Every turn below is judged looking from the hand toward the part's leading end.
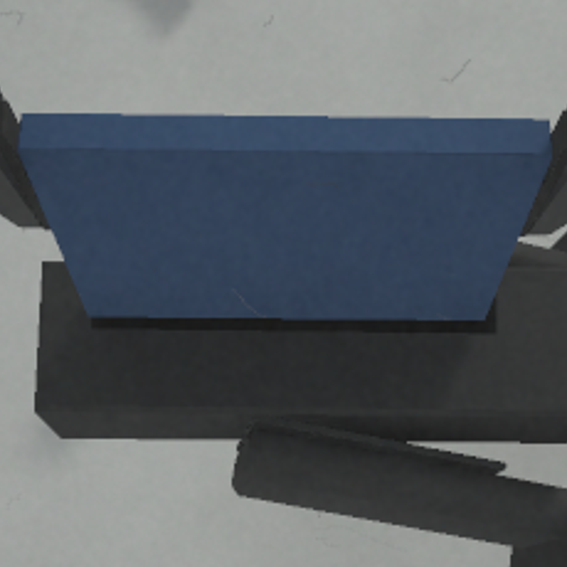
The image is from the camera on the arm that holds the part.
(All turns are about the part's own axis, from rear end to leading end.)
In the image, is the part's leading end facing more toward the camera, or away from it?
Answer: away
